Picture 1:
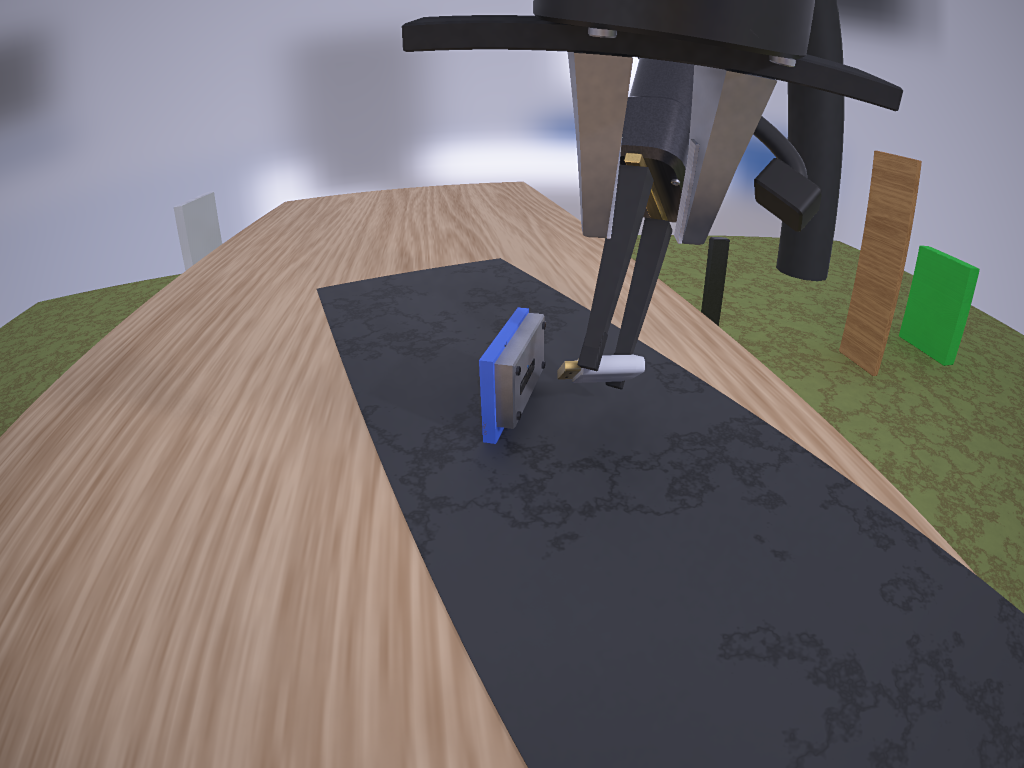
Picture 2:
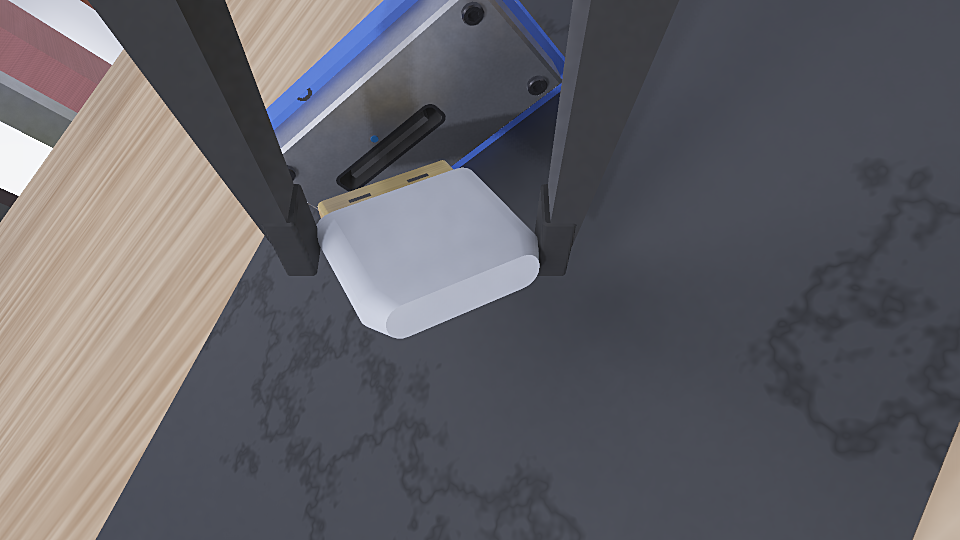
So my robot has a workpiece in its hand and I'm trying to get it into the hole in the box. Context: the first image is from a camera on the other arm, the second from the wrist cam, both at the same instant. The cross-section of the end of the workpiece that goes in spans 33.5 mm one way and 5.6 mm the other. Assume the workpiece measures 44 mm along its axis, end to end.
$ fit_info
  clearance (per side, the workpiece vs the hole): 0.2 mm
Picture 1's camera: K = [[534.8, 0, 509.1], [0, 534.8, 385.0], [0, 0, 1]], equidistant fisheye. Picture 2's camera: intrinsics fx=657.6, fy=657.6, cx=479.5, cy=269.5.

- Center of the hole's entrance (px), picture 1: [527, 375]
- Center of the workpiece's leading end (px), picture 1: [560, 370]
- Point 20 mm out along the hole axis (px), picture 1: [561, 379]
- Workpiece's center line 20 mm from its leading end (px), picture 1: [595, 369]
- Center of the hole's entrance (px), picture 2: [389, 150]
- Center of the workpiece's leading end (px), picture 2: [384, 189]
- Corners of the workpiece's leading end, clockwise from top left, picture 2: [316, 202], [445, 158], [448, 177], [321, 221]
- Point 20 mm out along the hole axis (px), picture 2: [400, 202]
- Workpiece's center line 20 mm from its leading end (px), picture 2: [417, 232]
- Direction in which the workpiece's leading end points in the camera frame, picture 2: [-0.46, -0.56, 0.69]
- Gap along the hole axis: 19.3 mm
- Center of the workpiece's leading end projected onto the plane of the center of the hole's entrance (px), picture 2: [375, 138]
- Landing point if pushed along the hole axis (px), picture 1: [527, 367]

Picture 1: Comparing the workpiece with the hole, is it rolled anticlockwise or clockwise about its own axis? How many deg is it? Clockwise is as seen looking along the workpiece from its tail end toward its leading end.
Clockwise, 36.3°

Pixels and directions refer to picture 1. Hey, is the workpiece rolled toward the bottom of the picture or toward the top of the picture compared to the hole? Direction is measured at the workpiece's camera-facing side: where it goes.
Up

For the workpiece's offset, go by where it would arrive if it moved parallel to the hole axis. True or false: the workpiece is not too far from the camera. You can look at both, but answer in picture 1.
True

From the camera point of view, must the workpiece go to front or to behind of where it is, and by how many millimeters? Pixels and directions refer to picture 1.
To behind, 2.6 mm

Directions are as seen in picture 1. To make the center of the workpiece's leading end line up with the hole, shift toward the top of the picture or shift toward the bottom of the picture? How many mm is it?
Down, 4.9 mm

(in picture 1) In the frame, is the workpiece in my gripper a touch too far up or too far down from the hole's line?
up

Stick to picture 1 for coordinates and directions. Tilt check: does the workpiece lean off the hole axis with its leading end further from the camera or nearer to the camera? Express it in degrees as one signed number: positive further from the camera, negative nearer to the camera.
-16.5
